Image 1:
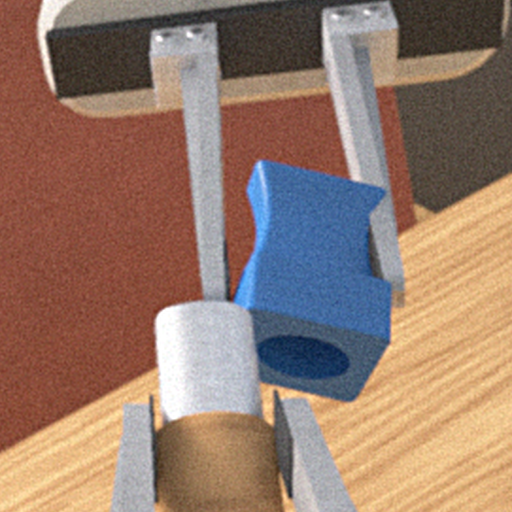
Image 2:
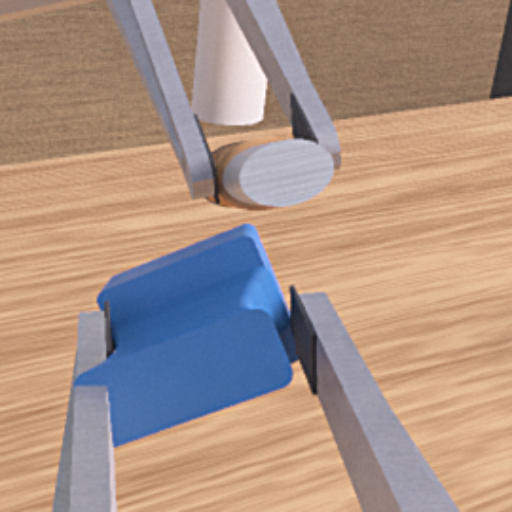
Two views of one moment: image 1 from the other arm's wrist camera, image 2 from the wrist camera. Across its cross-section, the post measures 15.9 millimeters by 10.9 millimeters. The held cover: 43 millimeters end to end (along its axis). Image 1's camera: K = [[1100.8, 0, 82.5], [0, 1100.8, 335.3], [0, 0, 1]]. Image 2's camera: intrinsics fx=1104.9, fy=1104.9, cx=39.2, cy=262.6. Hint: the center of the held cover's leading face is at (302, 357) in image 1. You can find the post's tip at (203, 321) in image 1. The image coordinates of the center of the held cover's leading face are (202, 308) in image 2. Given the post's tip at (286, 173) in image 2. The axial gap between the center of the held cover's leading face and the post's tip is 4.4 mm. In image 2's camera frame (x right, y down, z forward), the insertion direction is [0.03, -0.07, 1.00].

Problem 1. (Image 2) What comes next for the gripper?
Tilt the held cover's back end 10° right and 6° up in the image, pivoting on its leading end. Turn it 11° clockwise, as seen from its back end. Move the held cover 14 mm right and 22 mm up in the image. Then slide it straight on.
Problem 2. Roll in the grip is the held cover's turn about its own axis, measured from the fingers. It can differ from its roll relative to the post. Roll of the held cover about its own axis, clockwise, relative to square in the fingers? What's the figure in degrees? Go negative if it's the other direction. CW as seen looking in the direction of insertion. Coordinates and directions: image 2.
-18
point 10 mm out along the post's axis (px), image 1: (199, 273)
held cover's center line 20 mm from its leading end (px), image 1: (309, 275)
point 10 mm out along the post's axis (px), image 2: (298, 172)
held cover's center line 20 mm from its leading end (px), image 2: (193, 337)
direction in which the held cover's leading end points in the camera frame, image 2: [0.20, -0.17, 0.96]
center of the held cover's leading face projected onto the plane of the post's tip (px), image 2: (199, 305)
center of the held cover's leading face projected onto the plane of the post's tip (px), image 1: (305, 377)
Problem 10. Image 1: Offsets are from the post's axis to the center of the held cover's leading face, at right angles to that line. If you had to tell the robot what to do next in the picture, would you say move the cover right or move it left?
I'd say move it left.
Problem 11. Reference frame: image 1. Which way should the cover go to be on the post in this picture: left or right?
left
